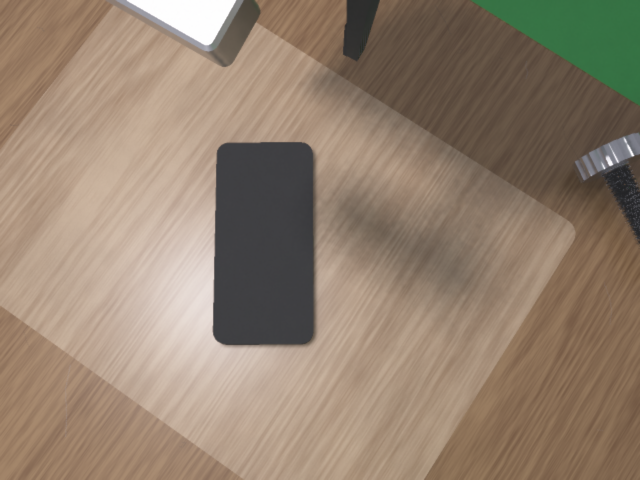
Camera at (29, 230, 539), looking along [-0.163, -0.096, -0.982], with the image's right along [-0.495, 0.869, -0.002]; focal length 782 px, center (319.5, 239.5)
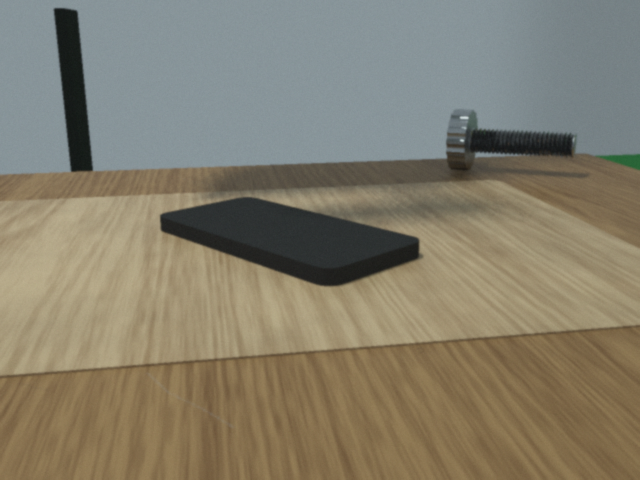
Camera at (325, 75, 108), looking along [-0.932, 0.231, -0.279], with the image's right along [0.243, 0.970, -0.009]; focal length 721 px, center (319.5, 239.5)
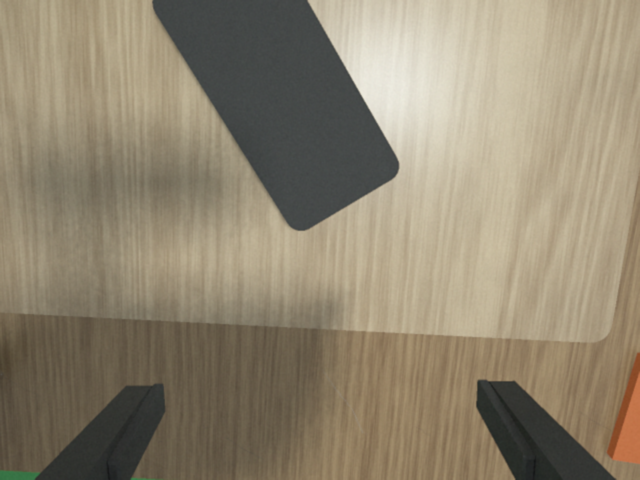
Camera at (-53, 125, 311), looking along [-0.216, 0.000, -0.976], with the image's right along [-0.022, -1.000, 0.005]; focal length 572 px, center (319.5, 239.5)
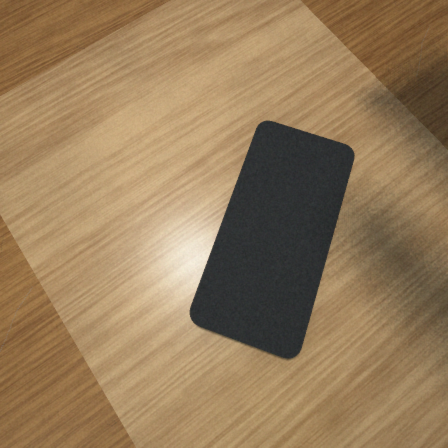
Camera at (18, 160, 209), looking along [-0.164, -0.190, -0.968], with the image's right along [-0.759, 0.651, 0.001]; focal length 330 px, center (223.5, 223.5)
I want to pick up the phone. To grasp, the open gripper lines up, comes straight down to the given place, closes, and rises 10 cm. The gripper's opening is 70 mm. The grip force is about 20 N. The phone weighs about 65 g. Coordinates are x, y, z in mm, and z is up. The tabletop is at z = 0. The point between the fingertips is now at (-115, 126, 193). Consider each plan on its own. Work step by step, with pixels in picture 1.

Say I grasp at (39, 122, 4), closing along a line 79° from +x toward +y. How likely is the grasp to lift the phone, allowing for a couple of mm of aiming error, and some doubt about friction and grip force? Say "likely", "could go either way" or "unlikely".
Open fingertips: (140, 291) and (216, 357)
Their height above the table: 4 mm
Way in: clear.
Between the pads: nothing. They close 5 mm to the side of it.
Answer: unlikely

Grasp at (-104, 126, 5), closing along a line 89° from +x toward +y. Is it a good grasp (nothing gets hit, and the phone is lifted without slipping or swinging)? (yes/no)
Open fingertips: (245, 128) and (329, 175)
Their height above the table: 5 mm
Way in: clear.
The fingers overlap it by 4 mm from their tips.
They meet a corner or a slope.
That's too steep for friction to hold.
Answer: no
